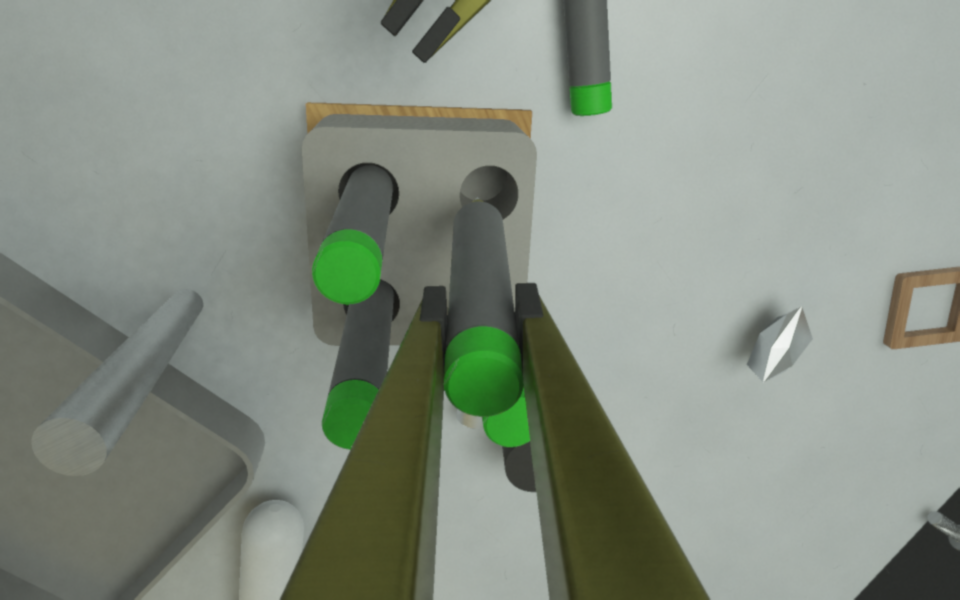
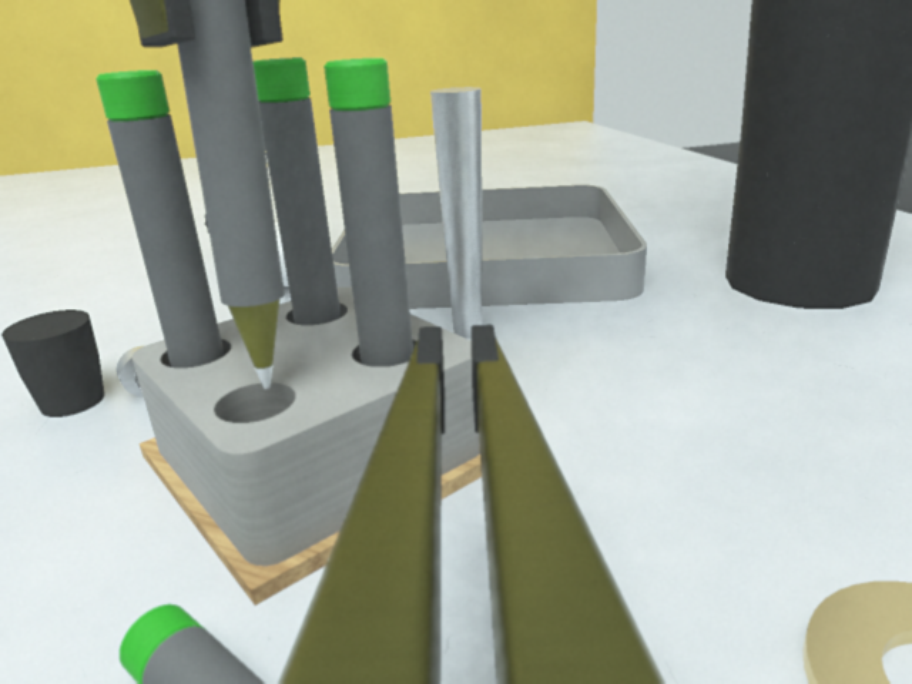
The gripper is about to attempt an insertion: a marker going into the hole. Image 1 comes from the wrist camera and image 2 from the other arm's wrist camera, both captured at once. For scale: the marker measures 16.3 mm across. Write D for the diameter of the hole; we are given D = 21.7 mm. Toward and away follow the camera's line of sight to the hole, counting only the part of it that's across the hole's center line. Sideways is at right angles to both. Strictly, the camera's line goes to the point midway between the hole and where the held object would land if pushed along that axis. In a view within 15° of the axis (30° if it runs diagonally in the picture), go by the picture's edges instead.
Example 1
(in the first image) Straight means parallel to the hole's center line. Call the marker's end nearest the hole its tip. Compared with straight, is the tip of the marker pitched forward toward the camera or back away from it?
The tip is pitched forward toward the camera.
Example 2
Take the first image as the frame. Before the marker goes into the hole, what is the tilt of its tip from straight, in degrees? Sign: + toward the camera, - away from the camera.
+3°
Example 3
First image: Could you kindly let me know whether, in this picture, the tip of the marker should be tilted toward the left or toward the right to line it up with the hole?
The tip should be tilted toward the left.
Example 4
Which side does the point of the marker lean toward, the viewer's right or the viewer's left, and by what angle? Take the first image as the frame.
The viewer's right, 6°
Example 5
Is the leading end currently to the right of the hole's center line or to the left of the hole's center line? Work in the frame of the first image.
Left
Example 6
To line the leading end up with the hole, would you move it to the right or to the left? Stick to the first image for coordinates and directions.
Right
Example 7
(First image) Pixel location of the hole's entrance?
(489, 195)
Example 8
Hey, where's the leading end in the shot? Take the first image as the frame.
(477, 199)
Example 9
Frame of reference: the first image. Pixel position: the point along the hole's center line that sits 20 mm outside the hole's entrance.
(495, 209)
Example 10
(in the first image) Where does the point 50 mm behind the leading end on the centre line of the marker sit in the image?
(479, 255)
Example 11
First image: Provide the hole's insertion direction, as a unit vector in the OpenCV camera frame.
[-0.09, -0.39, 0.92]
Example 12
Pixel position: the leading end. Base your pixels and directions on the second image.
(266, 387)
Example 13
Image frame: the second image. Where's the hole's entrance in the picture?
(255, 401)
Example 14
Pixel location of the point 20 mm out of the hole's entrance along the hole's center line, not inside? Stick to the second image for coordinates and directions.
(241, 335)
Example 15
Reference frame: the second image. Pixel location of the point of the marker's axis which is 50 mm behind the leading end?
(238, 203)
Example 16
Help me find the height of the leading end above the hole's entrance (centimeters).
0.21 cm
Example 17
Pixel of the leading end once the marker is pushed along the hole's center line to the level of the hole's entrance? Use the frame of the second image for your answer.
(268, 394)
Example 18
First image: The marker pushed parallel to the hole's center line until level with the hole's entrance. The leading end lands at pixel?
(476, 198)
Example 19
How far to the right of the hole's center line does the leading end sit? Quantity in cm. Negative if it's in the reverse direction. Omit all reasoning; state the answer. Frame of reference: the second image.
+0.37
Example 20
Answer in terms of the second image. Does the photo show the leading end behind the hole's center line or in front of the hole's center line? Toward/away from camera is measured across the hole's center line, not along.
Behind
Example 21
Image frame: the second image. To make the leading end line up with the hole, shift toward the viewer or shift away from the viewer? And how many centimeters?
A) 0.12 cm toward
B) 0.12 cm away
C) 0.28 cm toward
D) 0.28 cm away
C
